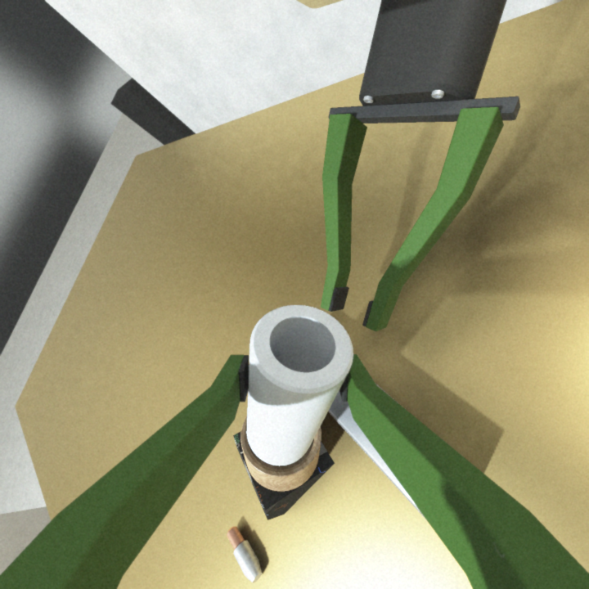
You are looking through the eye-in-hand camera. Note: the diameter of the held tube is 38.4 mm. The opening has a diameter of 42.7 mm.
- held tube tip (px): (280, 428)
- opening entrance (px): (281, 431)
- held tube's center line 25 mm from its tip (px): (284, 411)
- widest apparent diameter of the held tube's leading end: 69 px
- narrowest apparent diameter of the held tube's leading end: 66 px
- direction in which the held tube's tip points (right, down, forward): [-0.13, 0.68, 0.72]
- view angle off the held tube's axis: 19.8°
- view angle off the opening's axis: 24.3°
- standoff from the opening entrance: 18.6 mm
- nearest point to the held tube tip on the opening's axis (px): (280, 417)
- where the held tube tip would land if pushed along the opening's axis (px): (281, 442)

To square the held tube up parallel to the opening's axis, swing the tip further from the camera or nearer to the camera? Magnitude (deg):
6.1° nearer

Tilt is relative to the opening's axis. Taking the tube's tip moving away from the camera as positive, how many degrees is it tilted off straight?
6.1°

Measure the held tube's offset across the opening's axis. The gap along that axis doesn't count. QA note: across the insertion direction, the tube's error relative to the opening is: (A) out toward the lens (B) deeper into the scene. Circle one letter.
A

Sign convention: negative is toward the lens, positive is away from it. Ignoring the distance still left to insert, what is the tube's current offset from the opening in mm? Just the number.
-6.6
